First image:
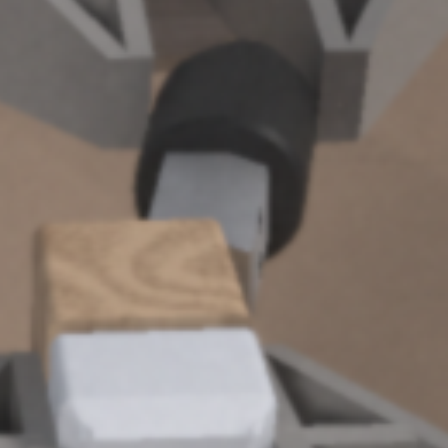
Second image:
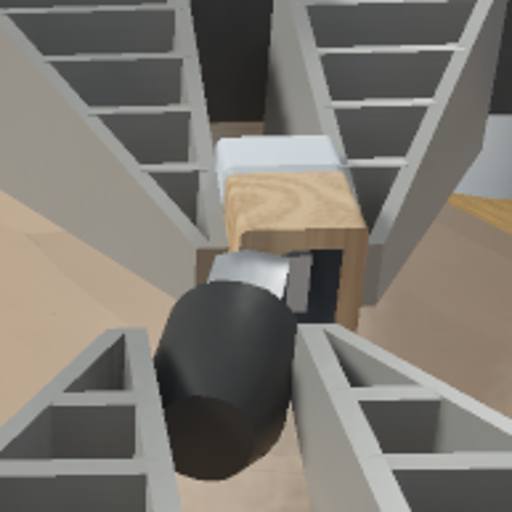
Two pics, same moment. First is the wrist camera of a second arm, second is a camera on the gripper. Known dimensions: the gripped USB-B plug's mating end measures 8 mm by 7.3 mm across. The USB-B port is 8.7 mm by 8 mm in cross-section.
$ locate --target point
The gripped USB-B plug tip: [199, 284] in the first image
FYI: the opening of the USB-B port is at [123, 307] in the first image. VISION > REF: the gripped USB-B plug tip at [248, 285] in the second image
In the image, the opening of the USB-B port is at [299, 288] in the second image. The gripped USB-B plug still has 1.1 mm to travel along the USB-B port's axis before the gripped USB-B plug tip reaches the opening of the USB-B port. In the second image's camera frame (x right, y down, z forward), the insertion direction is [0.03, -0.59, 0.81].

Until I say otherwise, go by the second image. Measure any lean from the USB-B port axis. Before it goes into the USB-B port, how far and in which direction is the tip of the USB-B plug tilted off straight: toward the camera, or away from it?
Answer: 7° away from the camera
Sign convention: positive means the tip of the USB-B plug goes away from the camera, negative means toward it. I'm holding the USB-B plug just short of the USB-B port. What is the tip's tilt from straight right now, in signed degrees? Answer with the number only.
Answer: 7
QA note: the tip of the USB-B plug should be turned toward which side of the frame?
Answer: Left
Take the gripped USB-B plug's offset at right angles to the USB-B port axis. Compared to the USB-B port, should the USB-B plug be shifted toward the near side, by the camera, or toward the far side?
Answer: Toward the far side, 3 mm.
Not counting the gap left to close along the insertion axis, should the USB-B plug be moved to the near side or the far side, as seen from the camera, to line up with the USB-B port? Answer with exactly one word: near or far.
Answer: far
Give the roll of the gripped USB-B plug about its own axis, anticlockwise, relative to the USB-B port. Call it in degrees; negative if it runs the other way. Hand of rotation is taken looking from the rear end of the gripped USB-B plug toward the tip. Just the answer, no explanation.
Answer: -5
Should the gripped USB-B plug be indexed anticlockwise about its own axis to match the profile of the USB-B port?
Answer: yes
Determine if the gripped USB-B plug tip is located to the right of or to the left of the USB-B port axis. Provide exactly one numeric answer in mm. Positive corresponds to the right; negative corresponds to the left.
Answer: -5
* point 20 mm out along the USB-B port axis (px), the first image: [95, 180]
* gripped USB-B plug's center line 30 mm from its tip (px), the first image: [241, 89]
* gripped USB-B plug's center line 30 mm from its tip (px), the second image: [204, 438]
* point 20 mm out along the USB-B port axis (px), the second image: [332, 396]
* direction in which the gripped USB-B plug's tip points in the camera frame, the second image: [0.27, -0.53, 0.81]
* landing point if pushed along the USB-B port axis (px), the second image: [246, 280]
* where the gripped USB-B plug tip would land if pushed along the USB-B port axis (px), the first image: [201, 292]
